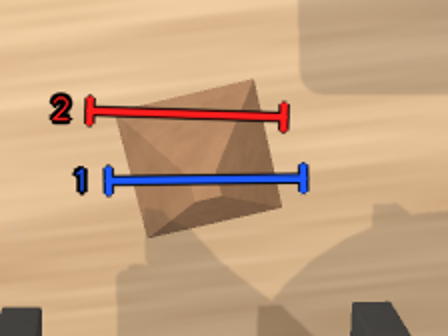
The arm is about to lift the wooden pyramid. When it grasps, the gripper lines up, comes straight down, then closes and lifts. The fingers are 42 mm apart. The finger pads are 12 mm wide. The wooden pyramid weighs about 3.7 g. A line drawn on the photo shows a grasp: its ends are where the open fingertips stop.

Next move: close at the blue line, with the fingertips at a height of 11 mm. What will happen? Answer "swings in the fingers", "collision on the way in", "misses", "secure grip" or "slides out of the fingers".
slides out of the fingers
